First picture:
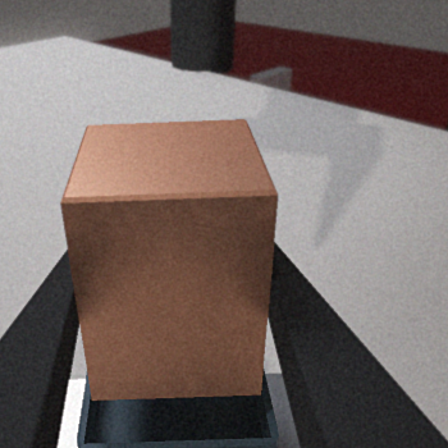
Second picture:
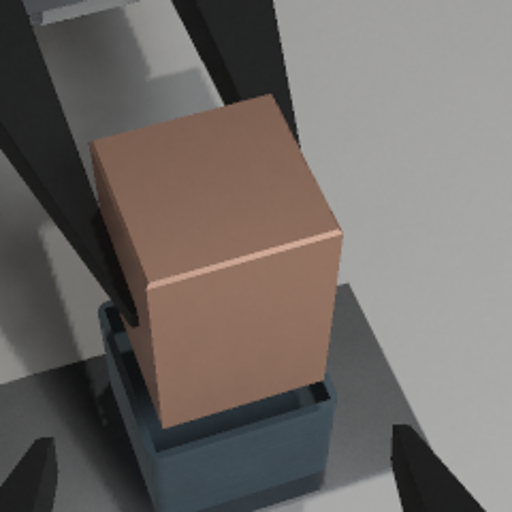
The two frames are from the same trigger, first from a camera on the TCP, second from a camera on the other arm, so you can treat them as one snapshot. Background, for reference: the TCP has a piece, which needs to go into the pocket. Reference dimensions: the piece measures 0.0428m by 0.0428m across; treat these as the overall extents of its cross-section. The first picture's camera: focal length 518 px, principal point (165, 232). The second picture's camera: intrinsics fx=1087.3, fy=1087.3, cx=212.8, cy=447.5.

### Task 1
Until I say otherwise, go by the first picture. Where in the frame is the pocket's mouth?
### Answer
(174, 370)
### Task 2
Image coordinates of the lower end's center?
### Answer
(174, 340)
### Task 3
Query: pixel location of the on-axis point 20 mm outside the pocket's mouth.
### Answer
(173, 318)
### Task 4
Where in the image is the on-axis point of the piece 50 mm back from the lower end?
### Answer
(168, 185)
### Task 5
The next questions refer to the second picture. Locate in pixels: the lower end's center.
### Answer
(216, 339)
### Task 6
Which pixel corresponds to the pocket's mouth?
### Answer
(214, 352)
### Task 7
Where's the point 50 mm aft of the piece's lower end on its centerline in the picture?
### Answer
(213, 210)
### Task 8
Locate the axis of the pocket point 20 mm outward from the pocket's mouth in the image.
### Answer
(213, 308)
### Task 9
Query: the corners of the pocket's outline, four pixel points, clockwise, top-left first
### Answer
(103, 308), (267, 261), (331, 399), (156, 452)
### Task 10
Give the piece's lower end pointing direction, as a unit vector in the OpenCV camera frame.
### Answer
[0.02, 0.48, 0.88]
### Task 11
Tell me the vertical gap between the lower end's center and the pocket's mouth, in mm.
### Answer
10 mm
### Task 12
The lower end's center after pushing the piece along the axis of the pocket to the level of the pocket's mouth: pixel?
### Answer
(216, 359)
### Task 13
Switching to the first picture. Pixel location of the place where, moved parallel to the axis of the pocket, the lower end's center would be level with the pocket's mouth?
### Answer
(175, 364)
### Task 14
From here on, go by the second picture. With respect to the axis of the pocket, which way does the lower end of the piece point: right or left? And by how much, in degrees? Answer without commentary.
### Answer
0 degrees
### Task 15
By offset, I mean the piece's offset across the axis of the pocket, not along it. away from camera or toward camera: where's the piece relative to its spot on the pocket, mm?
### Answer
toward camera, 2 mm
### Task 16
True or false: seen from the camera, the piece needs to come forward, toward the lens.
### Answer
False
